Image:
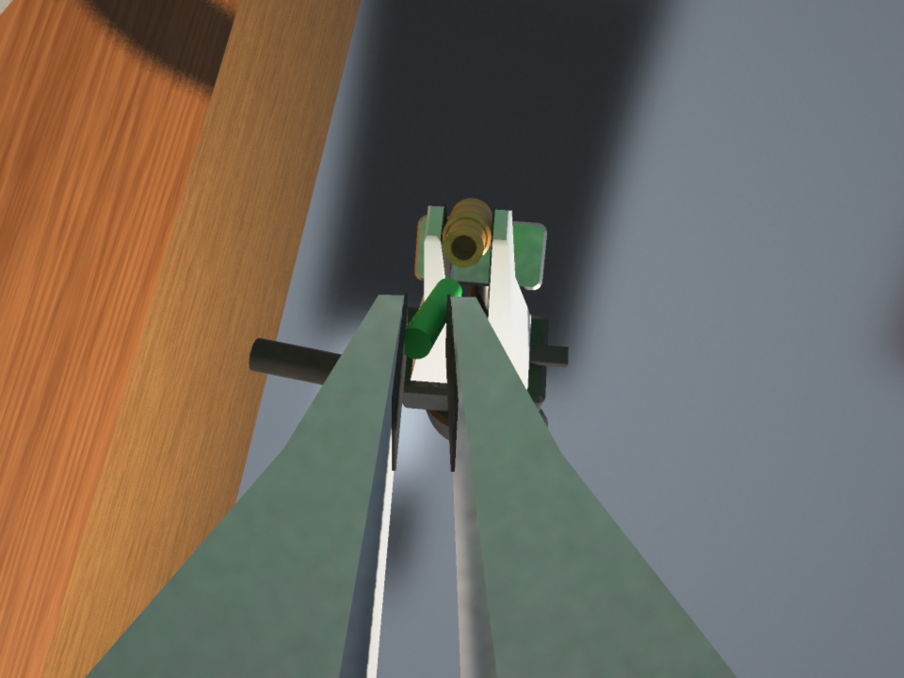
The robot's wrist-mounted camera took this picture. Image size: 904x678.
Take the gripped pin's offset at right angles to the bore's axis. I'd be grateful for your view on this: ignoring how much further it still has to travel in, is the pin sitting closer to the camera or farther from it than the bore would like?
farther

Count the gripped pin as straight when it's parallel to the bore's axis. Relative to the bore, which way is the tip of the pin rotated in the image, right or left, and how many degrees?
Right, 5.8 degrees

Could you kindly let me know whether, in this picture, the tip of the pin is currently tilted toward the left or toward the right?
The tip is tilted toward the right.

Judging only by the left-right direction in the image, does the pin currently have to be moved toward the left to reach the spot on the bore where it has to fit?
No

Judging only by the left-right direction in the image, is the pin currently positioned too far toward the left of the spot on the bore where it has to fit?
Yes

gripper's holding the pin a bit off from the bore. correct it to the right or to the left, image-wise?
to the right
